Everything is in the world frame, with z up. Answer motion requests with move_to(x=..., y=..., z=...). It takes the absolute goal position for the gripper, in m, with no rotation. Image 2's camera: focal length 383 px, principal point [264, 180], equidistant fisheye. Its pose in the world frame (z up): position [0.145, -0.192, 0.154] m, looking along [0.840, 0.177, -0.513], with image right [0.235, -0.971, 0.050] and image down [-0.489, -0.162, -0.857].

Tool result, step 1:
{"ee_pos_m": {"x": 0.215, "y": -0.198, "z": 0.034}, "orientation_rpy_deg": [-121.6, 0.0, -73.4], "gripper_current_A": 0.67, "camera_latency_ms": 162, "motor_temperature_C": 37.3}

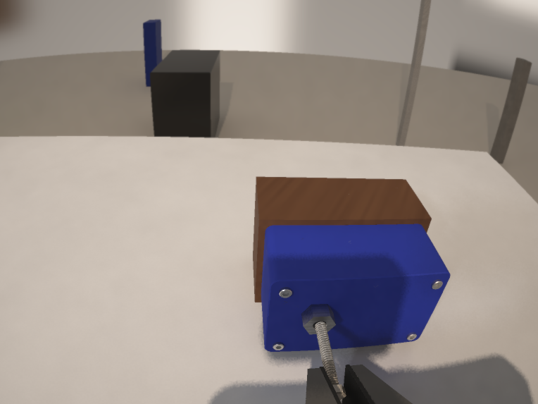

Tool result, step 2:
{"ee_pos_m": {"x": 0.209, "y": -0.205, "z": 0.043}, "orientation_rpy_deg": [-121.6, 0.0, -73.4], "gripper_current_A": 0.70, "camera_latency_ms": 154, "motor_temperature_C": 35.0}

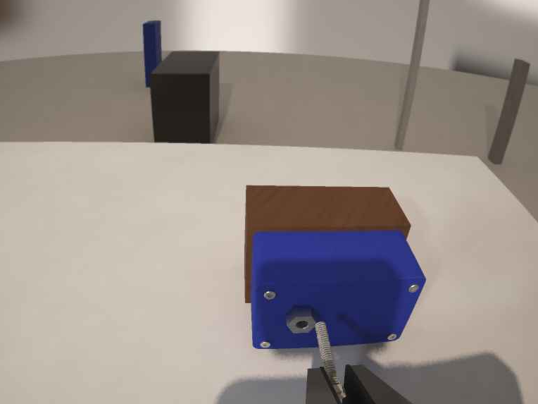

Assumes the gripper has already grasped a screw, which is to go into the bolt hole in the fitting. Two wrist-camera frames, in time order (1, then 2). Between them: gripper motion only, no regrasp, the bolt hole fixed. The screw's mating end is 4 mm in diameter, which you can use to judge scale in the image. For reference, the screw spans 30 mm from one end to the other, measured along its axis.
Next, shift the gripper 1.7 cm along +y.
move_to(x=0.209, y=-0.188, z=0.043)
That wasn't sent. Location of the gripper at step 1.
{"x": 0.215, "y": -0.198, "z": 0.034}
